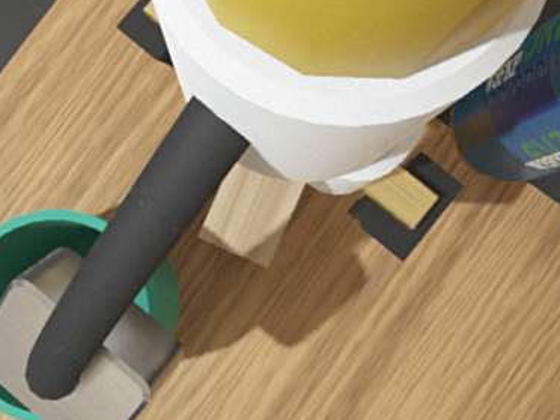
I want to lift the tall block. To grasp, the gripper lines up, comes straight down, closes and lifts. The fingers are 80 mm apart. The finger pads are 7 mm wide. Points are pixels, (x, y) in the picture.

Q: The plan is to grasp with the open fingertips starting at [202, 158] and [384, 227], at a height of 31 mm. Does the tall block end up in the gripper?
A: Yes.
